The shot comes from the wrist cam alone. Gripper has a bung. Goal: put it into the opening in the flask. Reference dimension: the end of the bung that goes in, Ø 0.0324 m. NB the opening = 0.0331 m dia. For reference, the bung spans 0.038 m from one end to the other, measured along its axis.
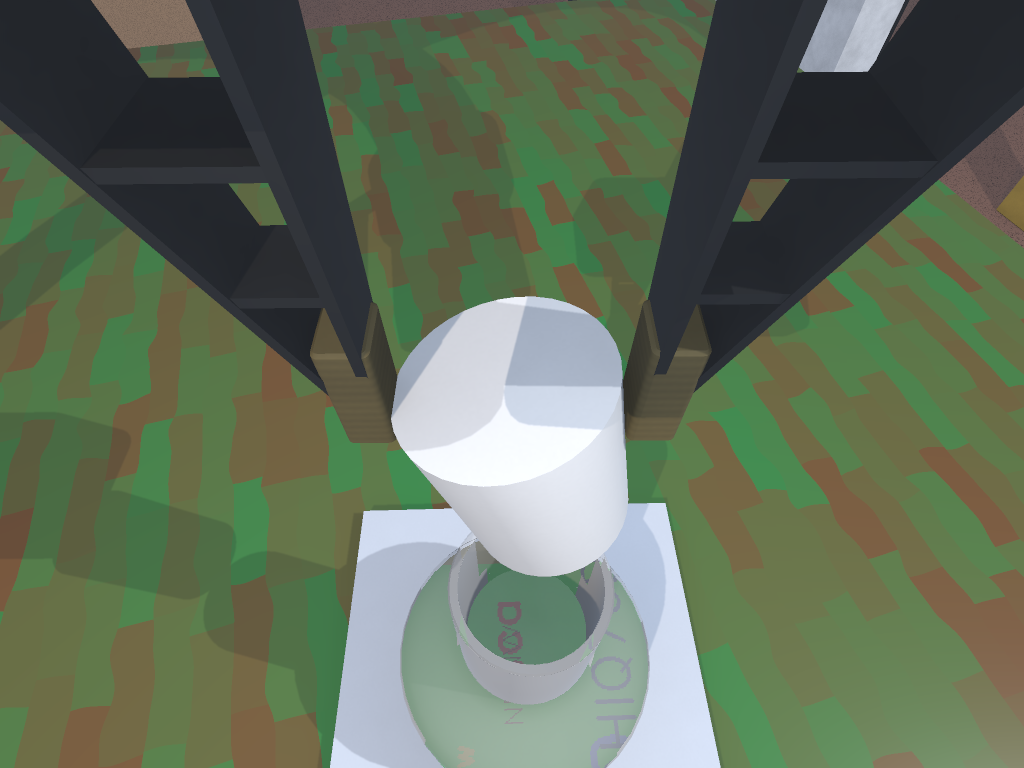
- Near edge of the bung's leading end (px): [539, 576]
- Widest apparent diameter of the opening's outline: 150 px
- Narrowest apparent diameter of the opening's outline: 146 px
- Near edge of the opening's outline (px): [521, 663]
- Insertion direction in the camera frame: [-0.01, 0.60, 0.80]
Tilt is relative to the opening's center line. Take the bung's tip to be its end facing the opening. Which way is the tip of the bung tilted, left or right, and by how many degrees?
Right, 13 degrees
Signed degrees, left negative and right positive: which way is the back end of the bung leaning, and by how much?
-13°
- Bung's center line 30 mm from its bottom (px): [514, 410]
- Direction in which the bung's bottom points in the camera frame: [0.23, 0.61, 0.76]
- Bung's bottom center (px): [548, 498]
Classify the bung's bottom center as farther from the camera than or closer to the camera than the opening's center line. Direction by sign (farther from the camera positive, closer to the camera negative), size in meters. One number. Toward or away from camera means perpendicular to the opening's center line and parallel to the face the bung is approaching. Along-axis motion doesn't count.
0.0085
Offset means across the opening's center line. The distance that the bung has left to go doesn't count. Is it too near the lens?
No
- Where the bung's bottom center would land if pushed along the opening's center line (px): [541, 548]
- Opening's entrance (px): [531, 584]
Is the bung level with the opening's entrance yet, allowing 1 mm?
No
